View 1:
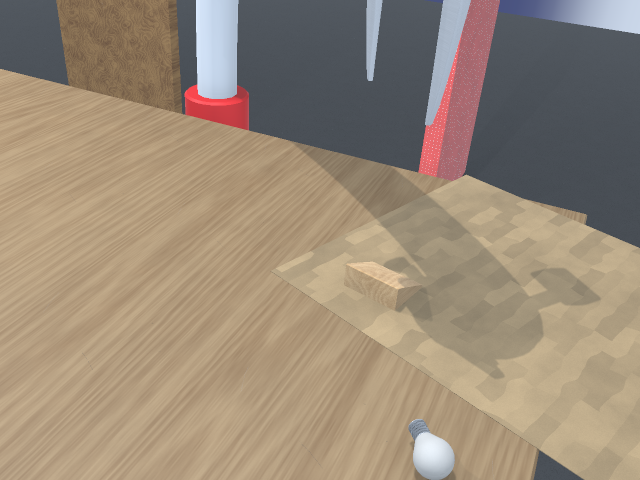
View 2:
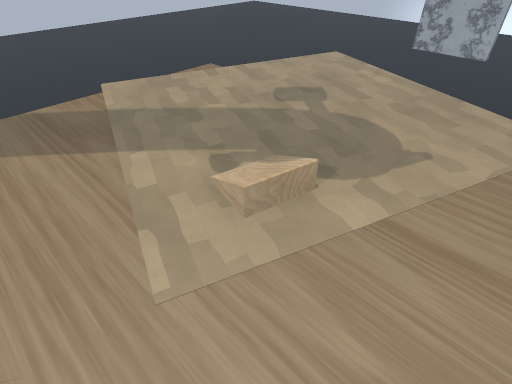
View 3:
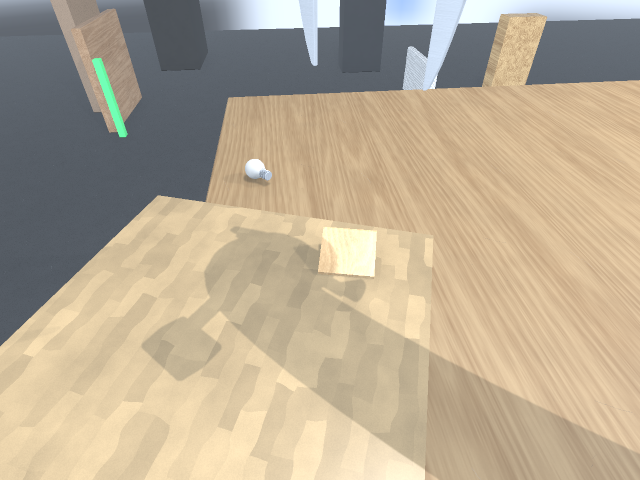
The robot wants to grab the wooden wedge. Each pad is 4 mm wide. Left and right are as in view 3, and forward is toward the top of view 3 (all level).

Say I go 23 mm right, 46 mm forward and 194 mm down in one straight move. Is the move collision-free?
No.
